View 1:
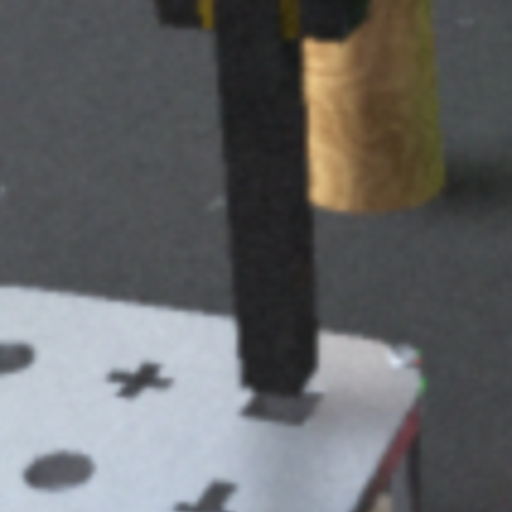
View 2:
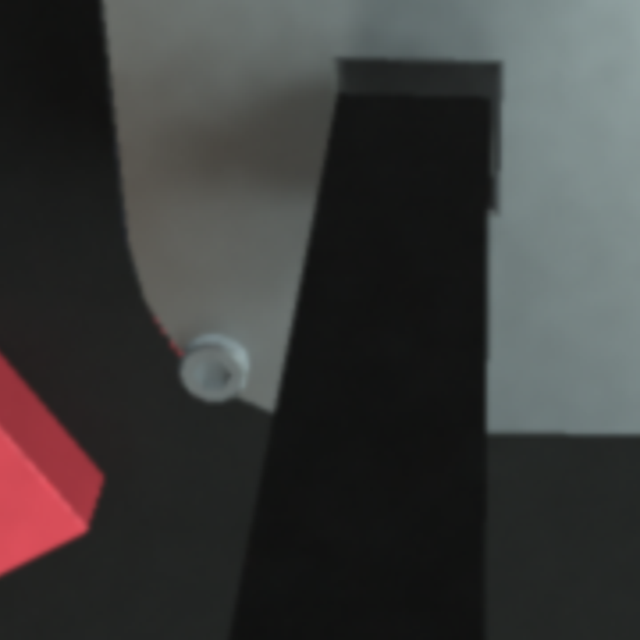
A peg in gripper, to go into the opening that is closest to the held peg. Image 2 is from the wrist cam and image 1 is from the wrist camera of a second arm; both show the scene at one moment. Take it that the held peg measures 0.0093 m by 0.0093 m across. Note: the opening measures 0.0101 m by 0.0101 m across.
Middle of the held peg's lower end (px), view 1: (280, 378)
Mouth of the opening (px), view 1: (282, 403)
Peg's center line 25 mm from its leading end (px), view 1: (271, 232)
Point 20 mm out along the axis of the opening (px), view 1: (275, 289)
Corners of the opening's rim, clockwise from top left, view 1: (264, 381), (324, 391), (301, 425), (238, 415)
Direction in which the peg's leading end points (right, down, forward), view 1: [0.00, 0.88, 0.48]
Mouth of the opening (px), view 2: (417, 138)
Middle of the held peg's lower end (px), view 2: (414, 165)
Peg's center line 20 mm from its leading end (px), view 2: (399, 323)
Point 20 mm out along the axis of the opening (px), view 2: (403, 285)
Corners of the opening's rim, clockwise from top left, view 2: (336, 61), (497, 65), (494, 212), (340, 208)
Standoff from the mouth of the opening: 4.6 mm
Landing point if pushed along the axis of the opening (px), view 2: (417, 136)
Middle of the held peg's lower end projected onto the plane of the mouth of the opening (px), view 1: (281, 403)
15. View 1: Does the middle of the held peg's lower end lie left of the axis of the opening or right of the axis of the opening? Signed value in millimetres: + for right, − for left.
-0.1
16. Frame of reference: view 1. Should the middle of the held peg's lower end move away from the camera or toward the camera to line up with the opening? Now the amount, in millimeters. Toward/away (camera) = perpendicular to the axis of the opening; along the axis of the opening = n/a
0.2 mm away
